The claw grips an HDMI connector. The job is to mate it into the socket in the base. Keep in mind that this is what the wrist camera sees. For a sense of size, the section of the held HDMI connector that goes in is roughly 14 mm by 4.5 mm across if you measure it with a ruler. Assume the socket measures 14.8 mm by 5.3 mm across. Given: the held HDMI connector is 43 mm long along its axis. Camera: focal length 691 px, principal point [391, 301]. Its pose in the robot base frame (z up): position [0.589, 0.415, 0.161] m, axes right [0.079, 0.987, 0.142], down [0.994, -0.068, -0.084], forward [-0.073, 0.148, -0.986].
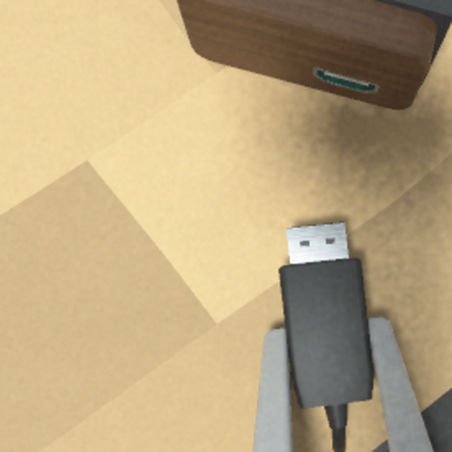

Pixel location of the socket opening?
[345, 81]
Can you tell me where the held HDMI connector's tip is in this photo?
[315, 225]
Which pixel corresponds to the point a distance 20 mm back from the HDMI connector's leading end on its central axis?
[324, 307]
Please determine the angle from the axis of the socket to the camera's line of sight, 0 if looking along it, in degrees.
67
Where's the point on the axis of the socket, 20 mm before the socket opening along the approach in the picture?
[328, 157]
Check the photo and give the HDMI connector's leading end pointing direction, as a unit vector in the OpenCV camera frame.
[-0.11, -0.99, -0.02]
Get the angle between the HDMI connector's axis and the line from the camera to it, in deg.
85
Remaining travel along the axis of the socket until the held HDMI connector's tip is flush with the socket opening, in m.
0.0377 m
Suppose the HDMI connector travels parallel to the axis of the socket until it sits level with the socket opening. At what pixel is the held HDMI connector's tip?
[349, 80]
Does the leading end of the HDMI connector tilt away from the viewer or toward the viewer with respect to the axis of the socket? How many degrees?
5° toward
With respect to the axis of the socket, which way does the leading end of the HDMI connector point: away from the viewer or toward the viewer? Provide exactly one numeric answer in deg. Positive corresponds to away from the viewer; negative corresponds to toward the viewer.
-5
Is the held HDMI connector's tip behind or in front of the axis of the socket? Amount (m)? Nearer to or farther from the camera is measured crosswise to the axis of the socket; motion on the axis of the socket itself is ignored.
0.0011 m in front
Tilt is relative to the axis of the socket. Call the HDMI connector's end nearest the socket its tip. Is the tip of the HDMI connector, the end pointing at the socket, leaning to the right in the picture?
No
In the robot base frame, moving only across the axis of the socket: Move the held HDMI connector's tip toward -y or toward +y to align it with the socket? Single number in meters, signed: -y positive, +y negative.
0.0008
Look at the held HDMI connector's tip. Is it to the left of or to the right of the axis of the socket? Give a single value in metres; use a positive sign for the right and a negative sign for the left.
0.0008
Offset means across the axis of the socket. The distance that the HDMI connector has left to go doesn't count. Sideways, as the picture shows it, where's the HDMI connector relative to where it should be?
Too far right
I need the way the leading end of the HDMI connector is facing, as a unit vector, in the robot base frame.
[-0.99, -0.05, 0.09]
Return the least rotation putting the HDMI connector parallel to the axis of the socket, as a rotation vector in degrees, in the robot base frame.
[-2, -5, -19]
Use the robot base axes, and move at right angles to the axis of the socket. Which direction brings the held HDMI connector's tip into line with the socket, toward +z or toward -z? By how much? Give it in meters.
0.0011 m -z
